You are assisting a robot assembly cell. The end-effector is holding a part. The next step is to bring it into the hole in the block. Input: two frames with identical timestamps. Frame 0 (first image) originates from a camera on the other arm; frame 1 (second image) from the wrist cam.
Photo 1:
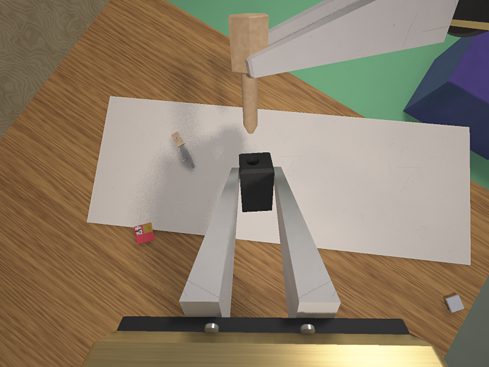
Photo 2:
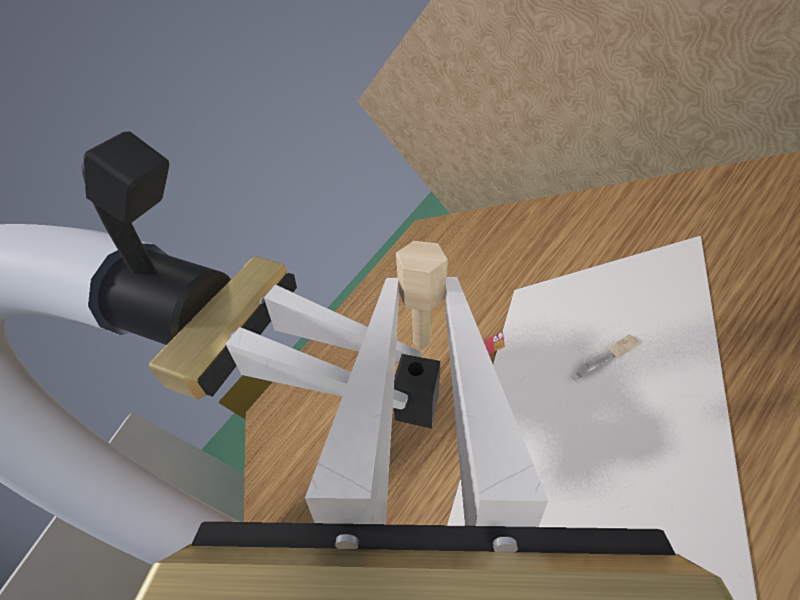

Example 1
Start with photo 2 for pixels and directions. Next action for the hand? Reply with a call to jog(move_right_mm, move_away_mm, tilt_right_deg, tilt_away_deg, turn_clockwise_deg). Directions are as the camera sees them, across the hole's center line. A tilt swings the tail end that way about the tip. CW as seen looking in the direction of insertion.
jog(-4.0, 0.1, 0, 0, 0)
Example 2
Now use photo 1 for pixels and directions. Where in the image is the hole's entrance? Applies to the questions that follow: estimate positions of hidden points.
(252, 161)
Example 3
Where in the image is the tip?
(250, 132)
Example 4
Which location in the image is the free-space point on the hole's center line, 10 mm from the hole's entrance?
(252, 150)
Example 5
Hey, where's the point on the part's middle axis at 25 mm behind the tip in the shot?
(249, 99)
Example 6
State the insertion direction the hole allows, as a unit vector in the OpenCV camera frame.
[0.03, 0.74, 0.67]
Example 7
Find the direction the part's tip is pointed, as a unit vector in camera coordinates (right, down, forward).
[0.03, 0.74, 0.67]
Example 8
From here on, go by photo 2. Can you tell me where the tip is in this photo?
(422, 346)
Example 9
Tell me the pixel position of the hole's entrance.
(416, 368)
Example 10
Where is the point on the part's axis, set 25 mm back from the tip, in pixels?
(421, 319)
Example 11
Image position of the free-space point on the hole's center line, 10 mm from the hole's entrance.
(415, 360)
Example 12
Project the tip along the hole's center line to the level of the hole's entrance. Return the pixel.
(422, 368)
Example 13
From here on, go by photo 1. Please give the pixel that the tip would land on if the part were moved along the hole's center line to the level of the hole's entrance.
(251, 158)
